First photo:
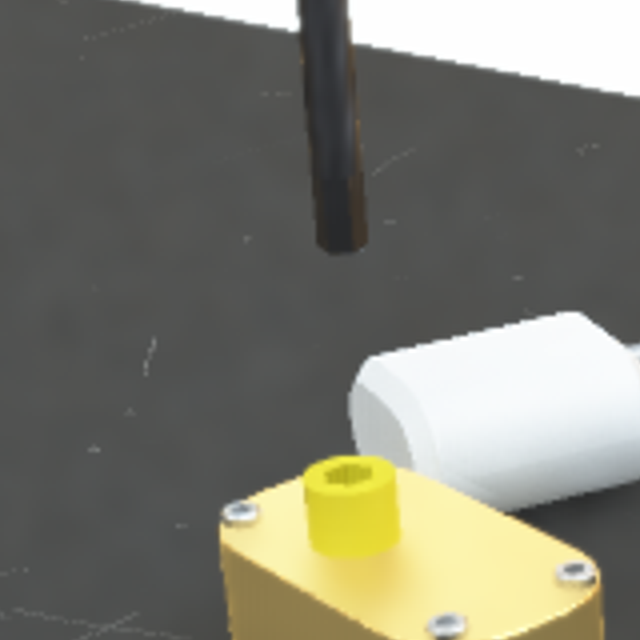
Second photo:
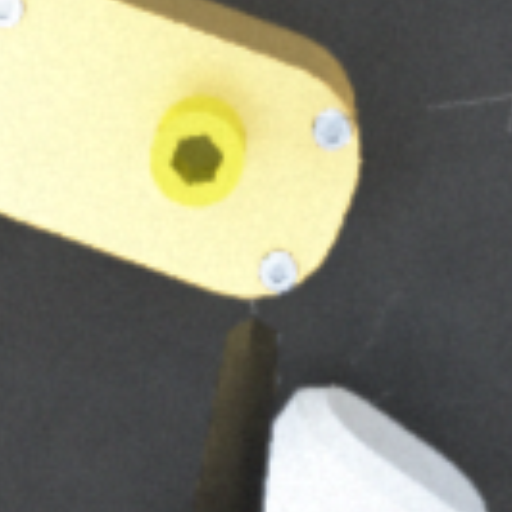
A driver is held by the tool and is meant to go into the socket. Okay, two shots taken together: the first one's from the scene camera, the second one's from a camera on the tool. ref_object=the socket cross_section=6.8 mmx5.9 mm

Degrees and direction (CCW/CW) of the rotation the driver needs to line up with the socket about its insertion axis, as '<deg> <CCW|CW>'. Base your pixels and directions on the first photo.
20 CW

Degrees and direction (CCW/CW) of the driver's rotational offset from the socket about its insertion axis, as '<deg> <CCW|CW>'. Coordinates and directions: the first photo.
20 CCW

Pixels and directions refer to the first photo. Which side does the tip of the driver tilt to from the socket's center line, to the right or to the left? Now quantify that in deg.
left, 1°

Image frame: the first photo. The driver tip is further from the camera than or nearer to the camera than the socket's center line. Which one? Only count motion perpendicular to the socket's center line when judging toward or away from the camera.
further

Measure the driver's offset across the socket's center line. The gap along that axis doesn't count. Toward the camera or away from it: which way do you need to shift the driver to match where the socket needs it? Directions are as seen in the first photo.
Toward
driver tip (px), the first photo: [343, 247]
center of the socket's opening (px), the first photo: [348, 474]
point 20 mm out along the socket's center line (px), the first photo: [333, 322]
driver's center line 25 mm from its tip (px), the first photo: [326, 50]
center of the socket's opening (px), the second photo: [196, 159]
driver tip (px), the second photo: [252, 345]
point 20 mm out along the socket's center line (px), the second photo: [186, 210]
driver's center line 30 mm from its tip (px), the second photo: [235, 464]
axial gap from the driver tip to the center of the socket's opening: 23.6 mm
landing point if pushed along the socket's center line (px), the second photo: [258, 271]
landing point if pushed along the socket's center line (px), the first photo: [360, 423]

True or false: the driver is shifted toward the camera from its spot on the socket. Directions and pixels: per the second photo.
False
